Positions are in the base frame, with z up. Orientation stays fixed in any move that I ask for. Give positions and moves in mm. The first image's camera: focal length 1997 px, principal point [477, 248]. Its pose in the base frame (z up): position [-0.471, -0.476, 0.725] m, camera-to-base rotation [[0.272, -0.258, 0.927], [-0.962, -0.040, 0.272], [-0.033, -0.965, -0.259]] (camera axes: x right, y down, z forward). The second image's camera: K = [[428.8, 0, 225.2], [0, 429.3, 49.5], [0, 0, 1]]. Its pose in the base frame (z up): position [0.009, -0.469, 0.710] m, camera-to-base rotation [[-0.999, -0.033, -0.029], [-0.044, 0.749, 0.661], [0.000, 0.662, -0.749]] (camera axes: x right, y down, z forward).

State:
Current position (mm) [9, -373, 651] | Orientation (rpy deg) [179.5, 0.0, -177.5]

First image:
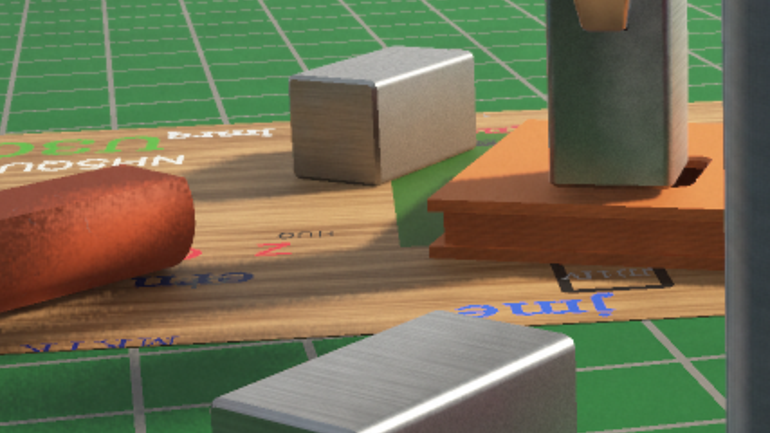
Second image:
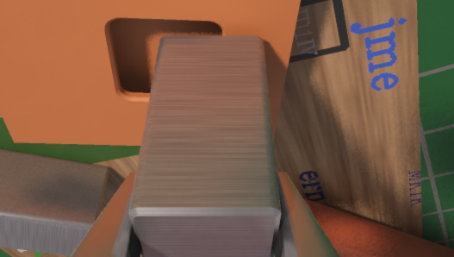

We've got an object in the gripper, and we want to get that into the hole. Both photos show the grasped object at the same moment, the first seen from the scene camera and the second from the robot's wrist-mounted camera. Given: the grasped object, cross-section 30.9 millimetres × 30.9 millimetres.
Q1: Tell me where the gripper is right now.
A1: [9, -373, 651]
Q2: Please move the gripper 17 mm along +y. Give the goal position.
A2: [9, -356, 651]
